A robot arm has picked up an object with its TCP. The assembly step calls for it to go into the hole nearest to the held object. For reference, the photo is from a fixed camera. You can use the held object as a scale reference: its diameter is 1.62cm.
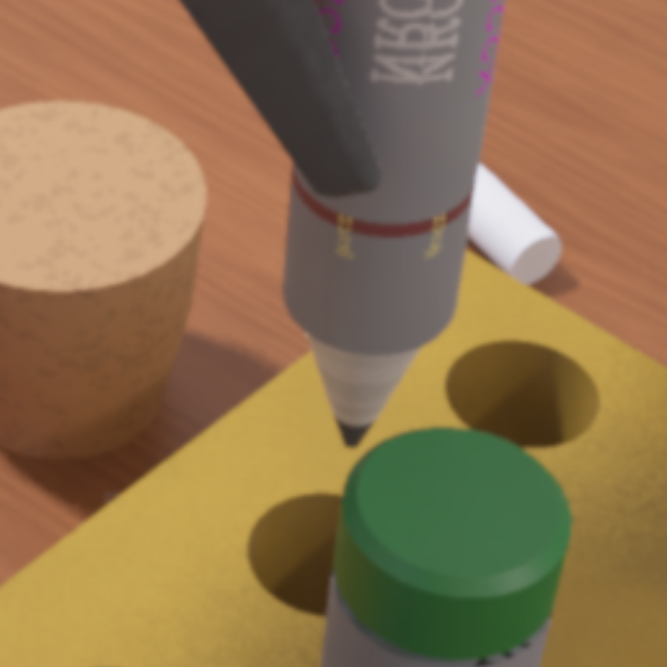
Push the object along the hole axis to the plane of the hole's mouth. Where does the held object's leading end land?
[336, 555]
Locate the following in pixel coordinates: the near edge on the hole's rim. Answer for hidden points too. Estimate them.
[320, 616]
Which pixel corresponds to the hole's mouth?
[328, 553]
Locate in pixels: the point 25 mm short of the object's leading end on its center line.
[373, 261]
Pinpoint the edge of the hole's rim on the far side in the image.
[336, 494]
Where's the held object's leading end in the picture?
[351, 442]
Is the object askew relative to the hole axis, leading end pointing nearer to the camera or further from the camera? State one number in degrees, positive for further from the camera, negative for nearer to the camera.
1
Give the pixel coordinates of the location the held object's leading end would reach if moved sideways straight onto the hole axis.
[342, 441]
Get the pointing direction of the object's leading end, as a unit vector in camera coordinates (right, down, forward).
[0.04, 0.71, 0.70]
